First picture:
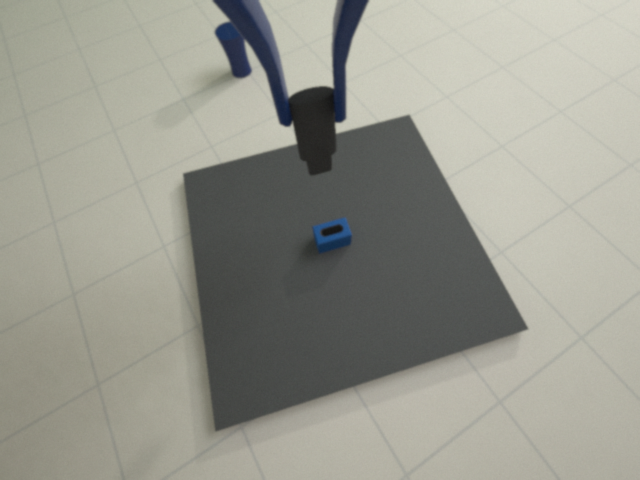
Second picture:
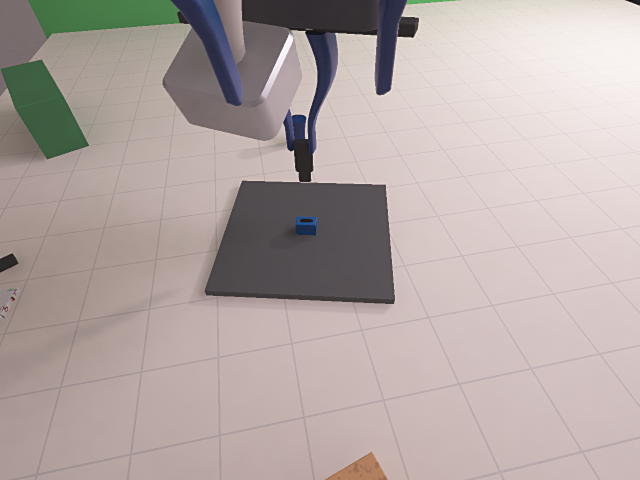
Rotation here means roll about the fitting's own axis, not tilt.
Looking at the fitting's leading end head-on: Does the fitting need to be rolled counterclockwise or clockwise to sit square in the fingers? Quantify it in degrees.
Counterclockwise, 14.5 degrees
